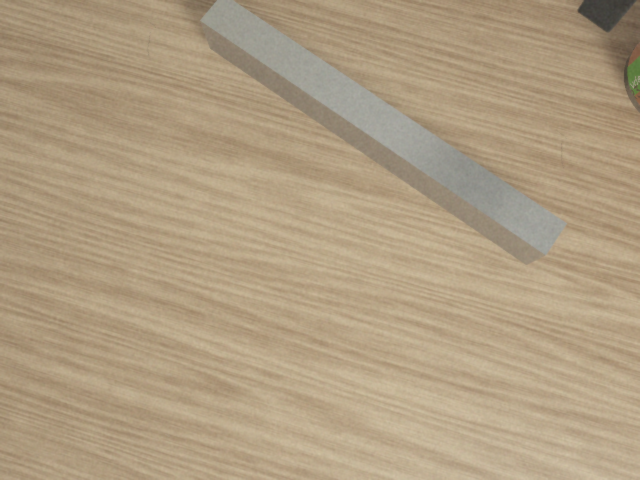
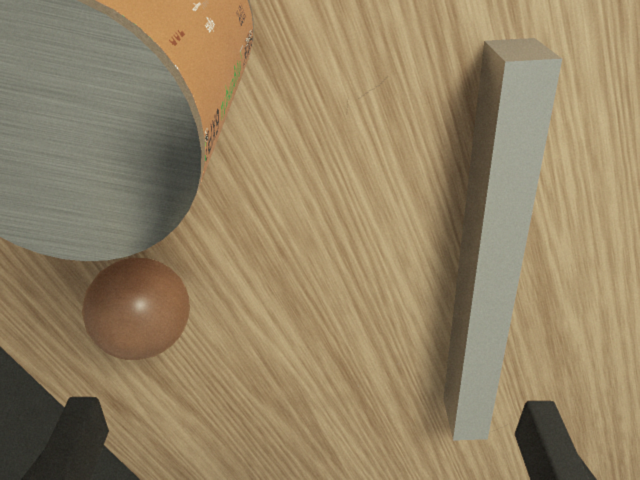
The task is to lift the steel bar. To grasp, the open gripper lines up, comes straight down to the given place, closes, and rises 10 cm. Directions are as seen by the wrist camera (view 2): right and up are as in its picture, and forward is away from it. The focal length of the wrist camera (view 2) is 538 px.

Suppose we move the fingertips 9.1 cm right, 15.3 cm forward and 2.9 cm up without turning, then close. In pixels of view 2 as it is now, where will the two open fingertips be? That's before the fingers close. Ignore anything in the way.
[390, 266] and [583, 268]

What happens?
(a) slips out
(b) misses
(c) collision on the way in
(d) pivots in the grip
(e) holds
e

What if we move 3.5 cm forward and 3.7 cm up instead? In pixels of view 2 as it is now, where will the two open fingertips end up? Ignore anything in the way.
[149, 258] and [477, 262]

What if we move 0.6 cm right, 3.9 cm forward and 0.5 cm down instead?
[173, 391] and [493, 393]
